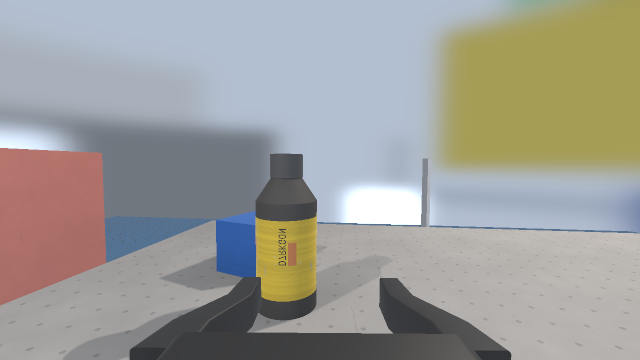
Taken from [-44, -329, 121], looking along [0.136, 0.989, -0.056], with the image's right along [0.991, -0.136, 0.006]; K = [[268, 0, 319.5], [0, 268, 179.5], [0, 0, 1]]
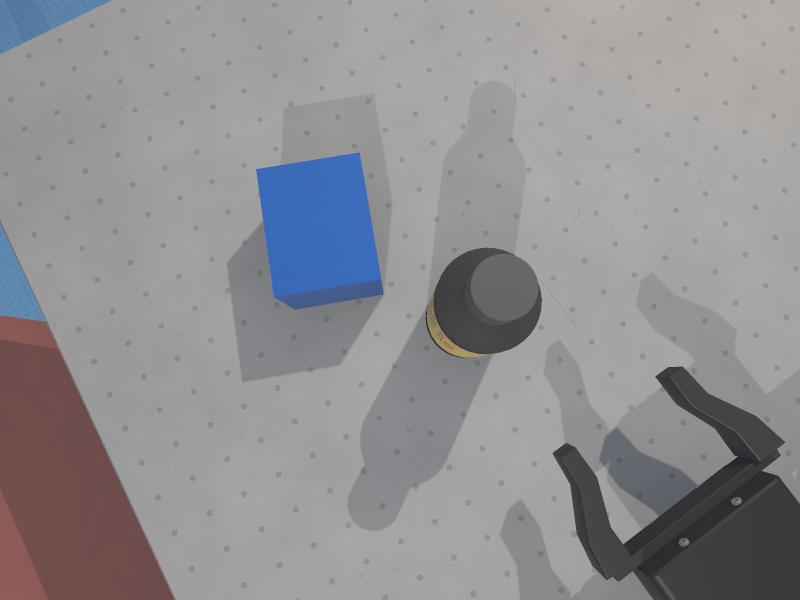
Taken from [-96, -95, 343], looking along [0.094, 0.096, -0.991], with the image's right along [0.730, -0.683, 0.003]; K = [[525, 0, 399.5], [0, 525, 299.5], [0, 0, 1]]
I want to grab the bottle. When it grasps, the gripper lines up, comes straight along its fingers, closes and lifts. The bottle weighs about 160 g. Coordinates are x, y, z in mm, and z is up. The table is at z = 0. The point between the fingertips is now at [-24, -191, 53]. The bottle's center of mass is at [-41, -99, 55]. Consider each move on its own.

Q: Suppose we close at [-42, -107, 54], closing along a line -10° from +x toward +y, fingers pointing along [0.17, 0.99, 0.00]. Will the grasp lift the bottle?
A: Yes

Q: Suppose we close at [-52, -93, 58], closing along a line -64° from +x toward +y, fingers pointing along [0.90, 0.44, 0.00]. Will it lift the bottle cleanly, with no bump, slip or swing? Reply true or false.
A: false

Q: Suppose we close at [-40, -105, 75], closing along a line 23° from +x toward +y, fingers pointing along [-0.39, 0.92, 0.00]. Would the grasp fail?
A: No
